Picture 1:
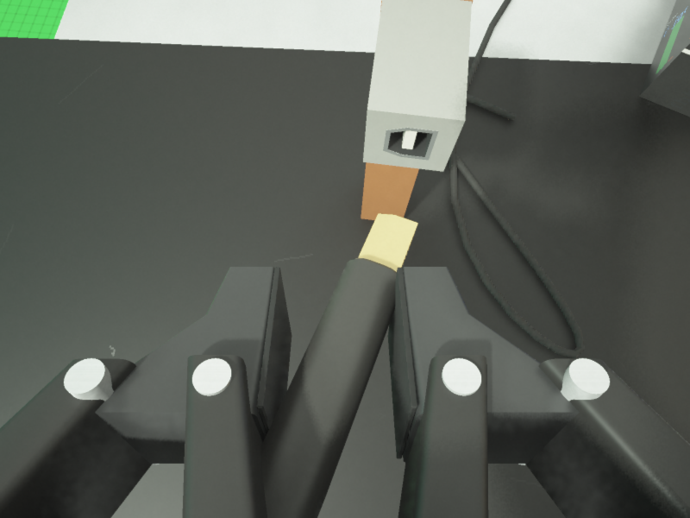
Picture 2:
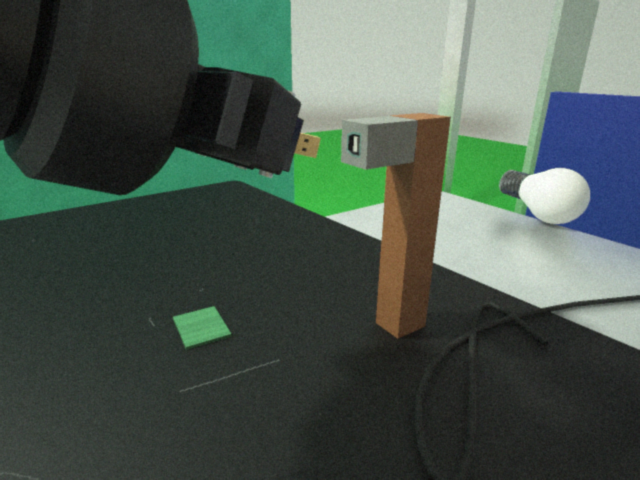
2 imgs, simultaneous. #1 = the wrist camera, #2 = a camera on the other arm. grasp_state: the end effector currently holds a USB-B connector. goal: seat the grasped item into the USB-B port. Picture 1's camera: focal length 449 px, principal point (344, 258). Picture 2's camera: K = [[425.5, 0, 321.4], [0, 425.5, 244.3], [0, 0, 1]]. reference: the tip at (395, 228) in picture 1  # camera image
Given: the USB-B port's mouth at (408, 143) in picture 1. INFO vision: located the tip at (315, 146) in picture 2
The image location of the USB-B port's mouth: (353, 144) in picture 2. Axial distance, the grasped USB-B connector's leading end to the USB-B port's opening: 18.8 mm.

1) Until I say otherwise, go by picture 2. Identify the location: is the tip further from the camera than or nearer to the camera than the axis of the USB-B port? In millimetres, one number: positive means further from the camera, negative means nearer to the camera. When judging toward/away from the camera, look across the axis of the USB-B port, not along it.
0.9
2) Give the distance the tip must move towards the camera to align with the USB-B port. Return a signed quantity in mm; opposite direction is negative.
0.9
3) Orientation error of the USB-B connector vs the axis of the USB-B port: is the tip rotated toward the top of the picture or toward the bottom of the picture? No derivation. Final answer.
Down
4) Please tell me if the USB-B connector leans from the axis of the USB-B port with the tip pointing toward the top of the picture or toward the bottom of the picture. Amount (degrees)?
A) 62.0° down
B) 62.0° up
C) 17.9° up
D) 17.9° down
D
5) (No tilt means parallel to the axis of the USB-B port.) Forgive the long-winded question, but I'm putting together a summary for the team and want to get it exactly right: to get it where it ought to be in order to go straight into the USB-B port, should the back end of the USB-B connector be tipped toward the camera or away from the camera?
Toward
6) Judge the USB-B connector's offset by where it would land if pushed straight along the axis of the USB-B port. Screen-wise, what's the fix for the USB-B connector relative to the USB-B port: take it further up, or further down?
Take it further down on the screen.
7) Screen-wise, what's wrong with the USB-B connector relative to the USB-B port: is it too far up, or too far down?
It's too far up on the screen.
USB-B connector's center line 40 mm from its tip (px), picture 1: (306, 440)
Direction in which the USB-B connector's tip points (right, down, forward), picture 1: [0.36, -0.77, 0.53]
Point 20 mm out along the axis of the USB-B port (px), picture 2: (314, 149)
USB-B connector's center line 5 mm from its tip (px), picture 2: (304, 144)
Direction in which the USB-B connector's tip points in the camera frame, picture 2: [0.91, 0.12, 0.40]
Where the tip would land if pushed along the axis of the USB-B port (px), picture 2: (352, 142)
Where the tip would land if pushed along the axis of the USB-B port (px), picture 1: (404, 141)
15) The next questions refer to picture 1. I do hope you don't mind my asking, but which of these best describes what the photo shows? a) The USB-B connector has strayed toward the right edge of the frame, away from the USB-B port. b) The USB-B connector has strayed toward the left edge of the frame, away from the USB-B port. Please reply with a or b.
b
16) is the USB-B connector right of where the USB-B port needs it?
no
